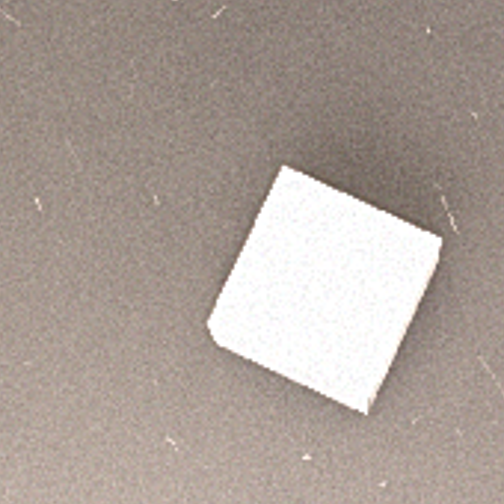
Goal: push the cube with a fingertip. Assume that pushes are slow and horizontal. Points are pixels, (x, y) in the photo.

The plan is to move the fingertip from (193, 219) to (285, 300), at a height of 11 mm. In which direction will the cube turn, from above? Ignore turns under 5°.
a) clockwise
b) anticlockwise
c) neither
b
